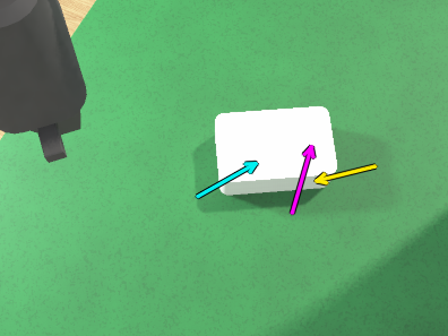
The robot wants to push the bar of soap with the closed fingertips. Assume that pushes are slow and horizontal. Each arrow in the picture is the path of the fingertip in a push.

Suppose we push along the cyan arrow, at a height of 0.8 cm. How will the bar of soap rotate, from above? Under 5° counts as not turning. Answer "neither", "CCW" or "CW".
neither
